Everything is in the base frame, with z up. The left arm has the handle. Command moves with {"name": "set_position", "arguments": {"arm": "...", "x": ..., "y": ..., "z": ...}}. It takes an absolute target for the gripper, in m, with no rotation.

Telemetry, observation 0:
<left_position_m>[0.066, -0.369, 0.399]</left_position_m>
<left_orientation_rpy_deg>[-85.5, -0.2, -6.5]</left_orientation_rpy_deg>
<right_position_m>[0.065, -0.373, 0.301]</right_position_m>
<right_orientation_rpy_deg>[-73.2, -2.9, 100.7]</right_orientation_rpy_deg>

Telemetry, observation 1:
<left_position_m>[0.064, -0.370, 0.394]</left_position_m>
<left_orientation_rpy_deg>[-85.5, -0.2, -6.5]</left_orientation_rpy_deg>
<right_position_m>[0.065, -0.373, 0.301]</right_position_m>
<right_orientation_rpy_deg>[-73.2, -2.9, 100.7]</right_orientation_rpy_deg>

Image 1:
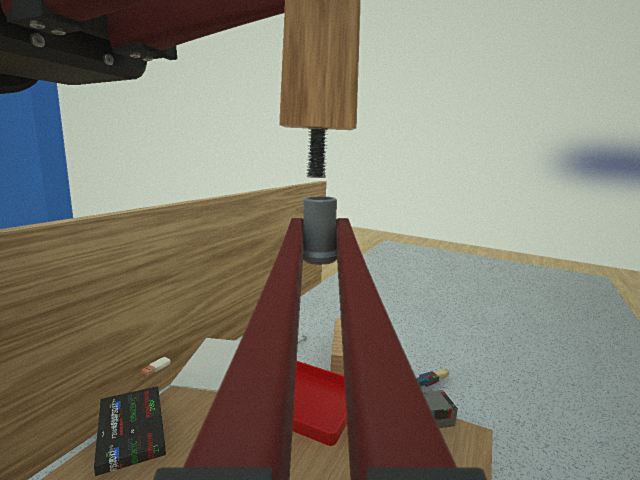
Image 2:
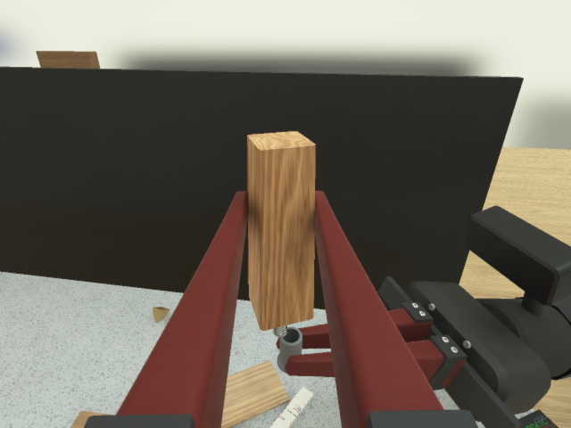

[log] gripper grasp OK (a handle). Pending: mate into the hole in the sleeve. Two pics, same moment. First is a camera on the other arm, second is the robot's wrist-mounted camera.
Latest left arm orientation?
[-85.5, -0.2, -6.5]

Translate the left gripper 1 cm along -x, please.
{"name": "set_position", "arguments": {"arm": "left", "x": 0.054, "y": -0.370, "z": 0.394}}
